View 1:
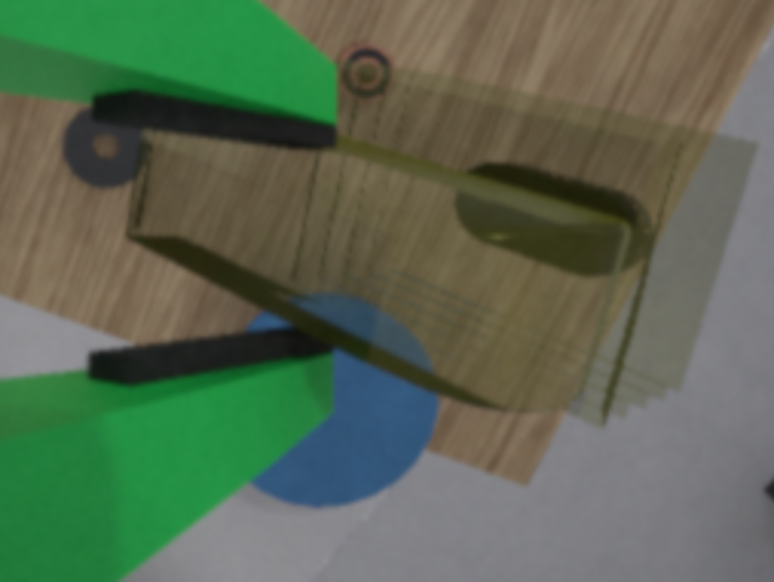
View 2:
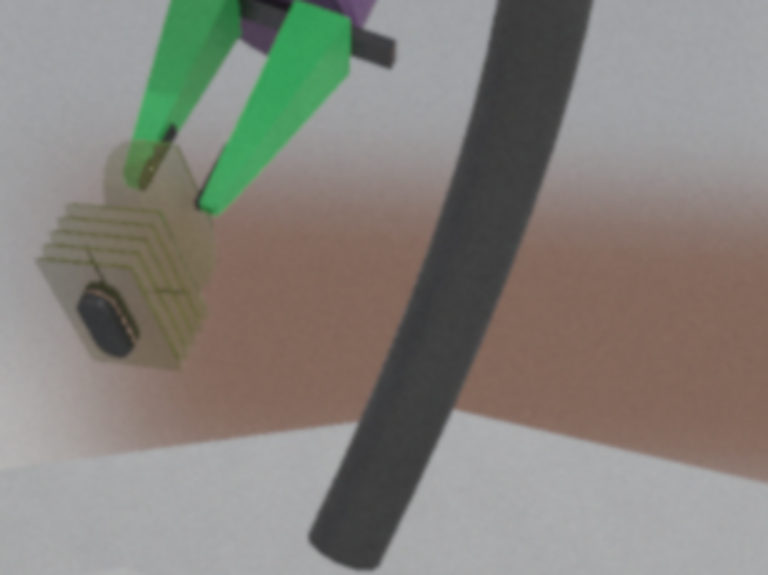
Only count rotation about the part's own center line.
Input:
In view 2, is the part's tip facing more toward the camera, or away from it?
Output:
toward

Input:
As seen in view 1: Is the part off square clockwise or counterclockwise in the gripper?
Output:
clockwise

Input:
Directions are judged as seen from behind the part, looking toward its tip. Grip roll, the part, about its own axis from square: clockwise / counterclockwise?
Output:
clockwise

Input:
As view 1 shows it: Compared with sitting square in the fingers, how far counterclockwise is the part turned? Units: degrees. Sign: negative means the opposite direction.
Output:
-17.0

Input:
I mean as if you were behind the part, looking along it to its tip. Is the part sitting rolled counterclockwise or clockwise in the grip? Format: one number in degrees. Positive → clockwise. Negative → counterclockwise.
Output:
17.0
